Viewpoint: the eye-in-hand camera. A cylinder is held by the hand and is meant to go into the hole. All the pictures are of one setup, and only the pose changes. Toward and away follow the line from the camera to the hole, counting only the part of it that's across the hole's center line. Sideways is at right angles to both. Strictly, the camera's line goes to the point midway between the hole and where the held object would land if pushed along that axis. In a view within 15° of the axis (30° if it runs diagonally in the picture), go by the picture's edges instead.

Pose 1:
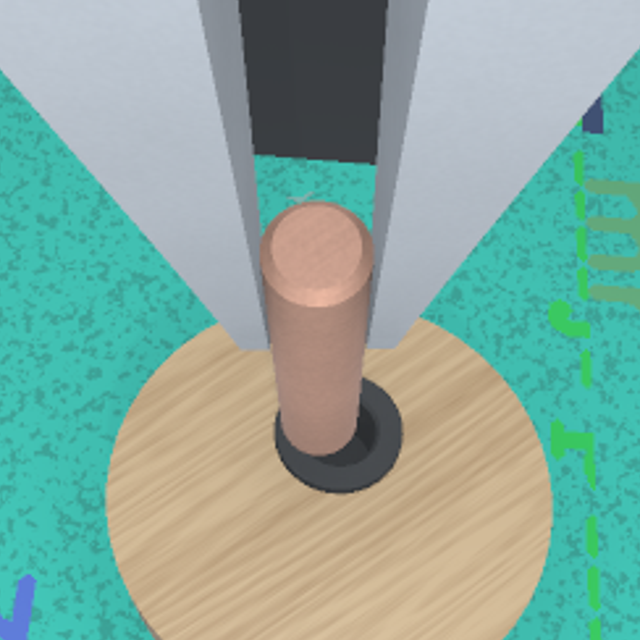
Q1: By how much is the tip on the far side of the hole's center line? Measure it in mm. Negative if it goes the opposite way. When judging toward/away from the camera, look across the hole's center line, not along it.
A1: -1.0

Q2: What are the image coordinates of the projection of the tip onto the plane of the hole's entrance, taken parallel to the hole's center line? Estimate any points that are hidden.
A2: x=318, y=430

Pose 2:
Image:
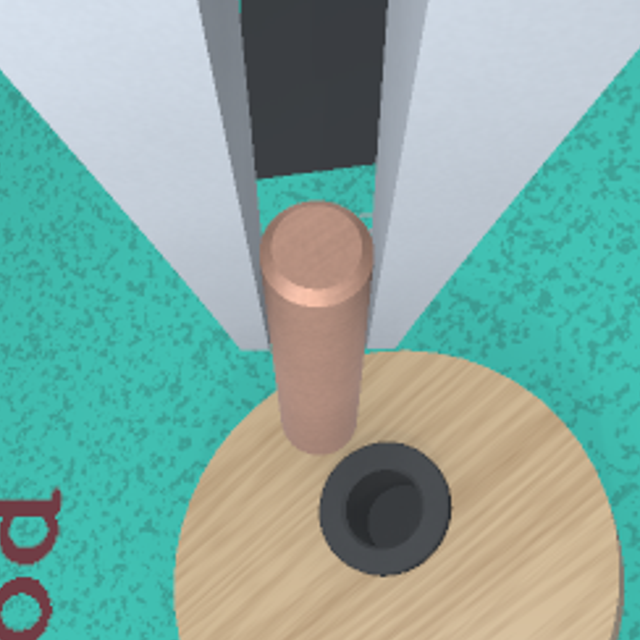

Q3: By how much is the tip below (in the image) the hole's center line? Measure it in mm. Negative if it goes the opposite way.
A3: -18.8

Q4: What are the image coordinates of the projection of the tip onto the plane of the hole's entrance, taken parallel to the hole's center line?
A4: x=322, y=424

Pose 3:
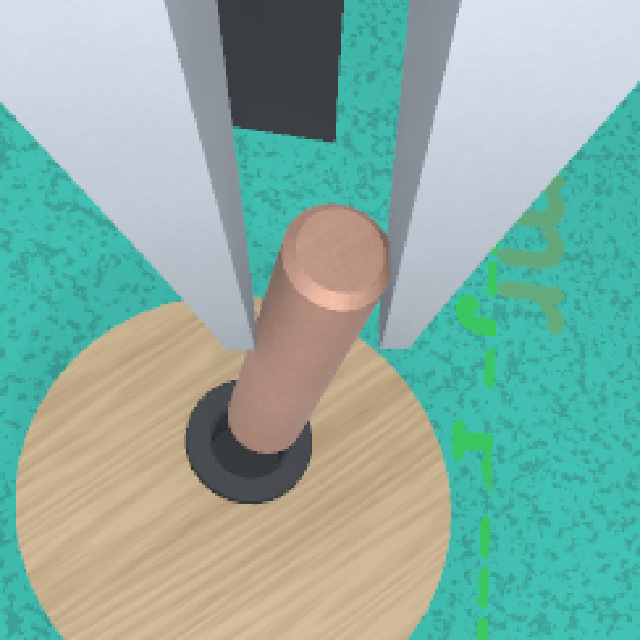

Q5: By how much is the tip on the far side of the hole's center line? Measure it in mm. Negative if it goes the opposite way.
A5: 2.1

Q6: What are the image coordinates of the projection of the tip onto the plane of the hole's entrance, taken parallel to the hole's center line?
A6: x=259, y=432

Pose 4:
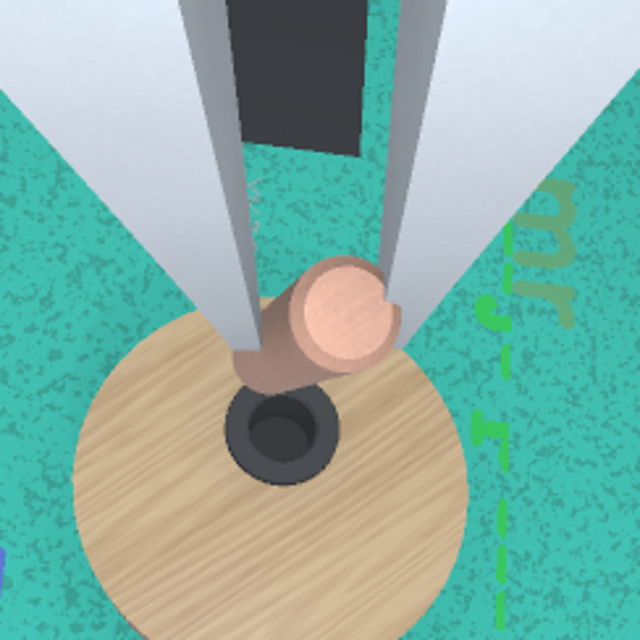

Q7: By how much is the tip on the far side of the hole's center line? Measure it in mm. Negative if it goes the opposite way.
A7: 3.7

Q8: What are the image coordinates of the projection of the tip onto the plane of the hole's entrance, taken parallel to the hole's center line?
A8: x=259, y=406

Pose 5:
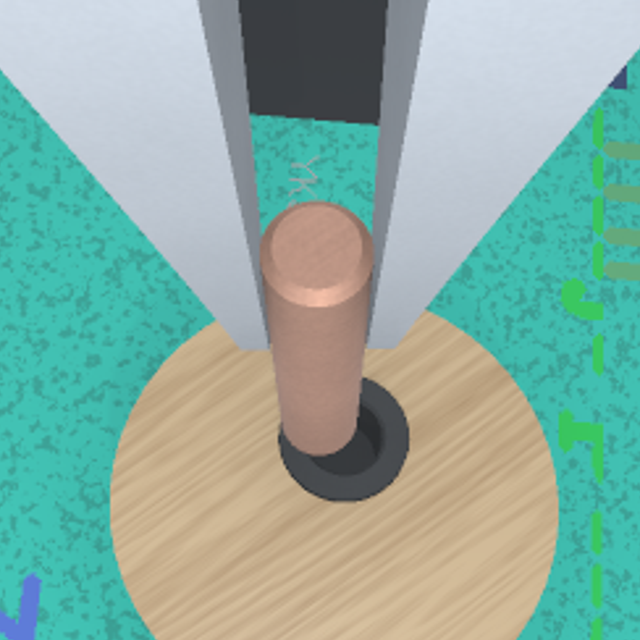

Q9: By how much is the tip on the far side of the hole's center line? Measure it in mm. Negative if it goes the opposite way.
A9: 1.6

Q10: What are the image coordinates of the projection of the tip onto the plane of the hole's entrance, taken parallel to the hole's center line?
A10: x=318, y=423

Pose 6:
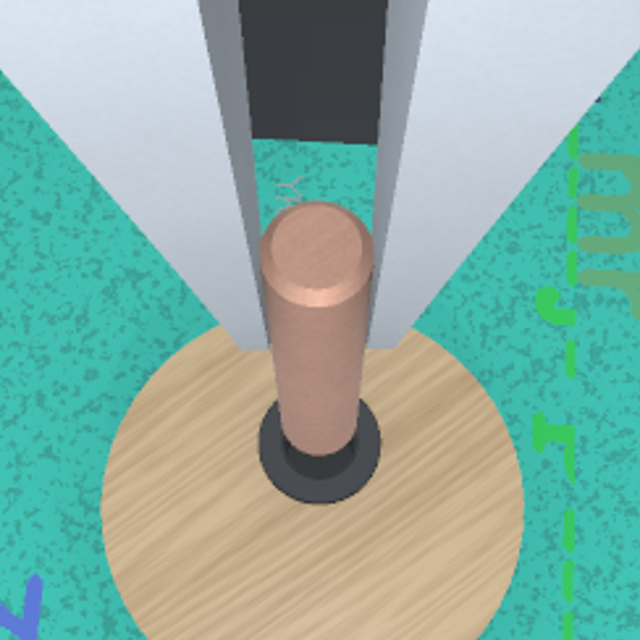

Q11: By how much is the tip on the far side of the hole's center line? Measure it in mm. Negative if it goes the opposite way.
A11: 0.0

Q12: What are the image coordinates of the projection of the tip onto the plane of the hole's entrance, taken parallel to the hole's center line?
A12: x=319, y=441

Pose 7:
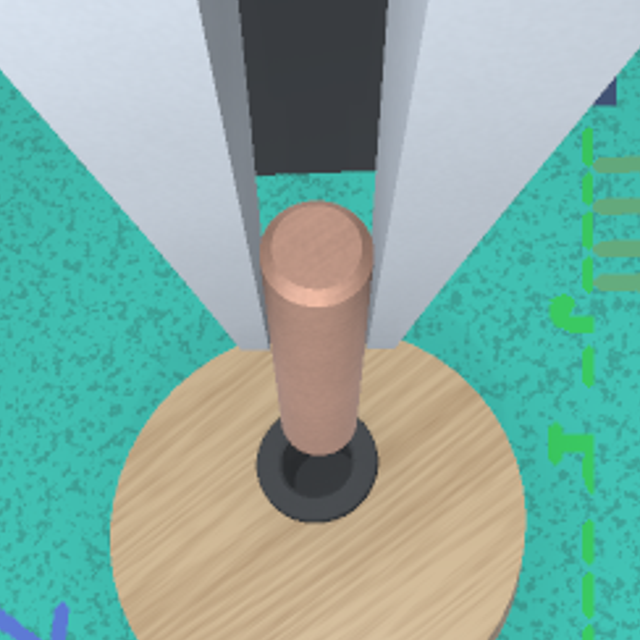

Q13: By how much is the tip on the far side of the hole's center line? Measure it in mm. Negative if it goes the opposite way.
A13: 1.3

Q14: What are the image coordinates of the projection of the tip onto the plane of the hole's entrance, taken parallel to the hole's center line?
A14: x=331, y=447
